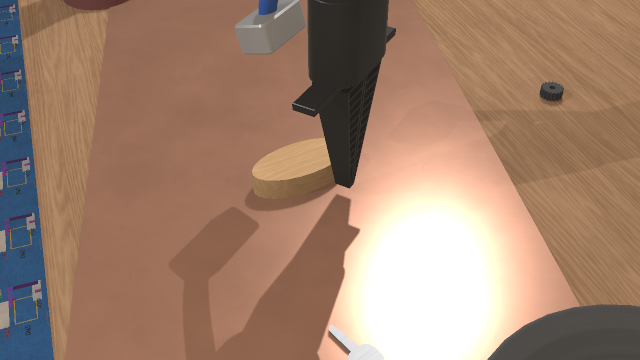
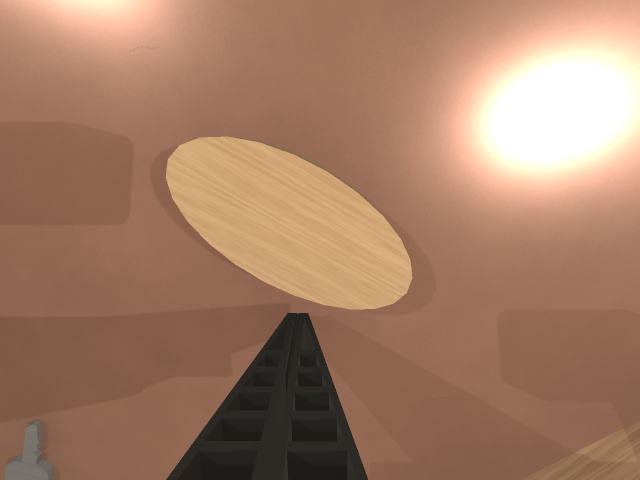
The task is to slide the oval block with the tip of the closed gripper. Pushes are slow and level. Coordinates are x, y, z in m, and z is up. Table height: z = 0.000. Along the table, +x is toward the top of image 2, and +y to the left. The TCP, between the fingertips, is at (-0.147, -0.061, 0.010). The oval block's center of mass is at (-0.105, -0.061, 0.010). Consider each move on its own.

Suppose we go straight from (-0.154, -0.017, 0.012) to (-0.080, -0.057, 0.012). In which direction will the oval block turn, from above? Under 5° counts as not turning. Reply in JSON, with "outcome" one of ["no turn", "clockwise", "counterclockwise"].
{"outcome": "clockwise"}

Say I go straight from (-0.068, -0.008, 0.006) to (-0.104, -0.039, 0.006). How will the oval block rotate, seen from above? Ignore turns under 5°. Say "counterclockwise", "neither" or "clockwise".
counterclockwise

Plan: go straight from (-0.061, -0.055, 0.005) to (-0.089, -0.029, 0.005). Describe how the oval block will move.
It slides, and turns counterclockwise by about 30° (seen from above).

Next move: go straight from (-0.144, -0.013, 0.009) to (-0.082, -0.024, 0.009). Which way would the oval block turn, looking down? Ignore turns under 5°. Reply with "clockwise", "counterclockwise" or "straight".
clockwise

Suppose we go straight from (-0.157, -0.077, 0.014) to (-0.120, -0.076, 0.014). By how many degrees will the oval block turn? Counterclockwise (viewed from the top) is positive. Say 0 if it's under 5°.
15

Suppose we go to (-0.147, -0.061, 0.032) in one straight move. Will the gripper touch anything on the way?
No.
